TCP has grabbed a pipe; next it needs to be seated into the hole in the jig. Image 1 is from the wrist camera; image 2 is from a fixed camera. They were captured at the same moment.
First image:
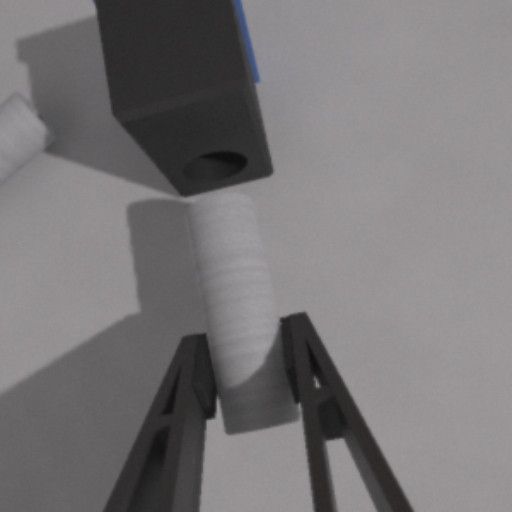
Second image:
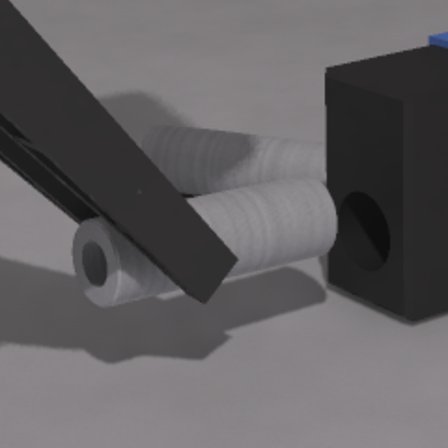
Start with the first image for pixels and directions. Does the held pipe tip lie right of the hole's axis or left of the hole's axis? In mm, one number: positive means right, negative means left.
-1.2
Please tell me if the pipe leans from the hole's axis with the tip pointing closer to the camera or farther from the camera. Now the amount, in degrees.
Farther, 3°
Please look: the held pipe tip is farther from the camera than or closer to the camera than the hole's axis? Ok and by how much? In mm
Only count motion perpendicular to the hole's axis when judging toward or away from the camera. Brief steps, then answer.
The first image: tip at [218, 209], hole at [215, 167]
The second image: tip at [310, 215], hole at [363, 231]
Let g be the gap along the axis, d the offset away from the first image's camera, and s the offset to the right in the first image
s ≈ -1.2 mm
In the first image it looks 10.1 mm out along the axis: 0.91 g + 0.42 d = 10.1
In the second image it looks -6.2 mm across the axis (down is positive): 0.83 d + 0.55 s = -6.2
Solving: g = 14.2 mm, d = -6.7 mm
So: Closer, 6.7 mm
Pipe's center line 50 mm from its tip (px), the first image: [260, 411]
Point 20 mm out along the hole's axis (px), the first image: [228, 237]
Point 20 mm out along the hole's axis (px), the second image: [289, 252]
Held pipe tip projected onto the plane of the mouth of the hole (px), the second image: [363, 201]
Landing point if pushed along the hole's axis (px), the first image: [208, 157]
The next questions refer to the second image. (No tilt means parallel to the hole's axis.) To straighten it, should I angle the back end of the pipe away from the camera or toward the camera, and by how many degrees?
Away from the camera, 2 degrees
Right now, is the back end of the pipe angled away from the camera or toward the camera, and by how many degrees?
Toward the camera, 2 degrees
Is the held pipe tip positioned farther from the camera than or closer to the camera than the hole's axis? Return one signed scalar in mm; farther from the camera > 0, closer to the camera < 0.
-2.7
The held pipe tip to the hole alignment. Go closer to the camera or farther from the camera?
Farther
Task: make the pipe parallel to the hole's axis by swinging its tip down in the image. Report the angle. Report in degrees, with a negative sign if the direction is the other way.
-2
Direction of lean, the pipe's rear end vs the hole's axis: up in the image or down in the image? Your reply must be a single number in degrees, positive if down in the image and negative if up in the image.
-2
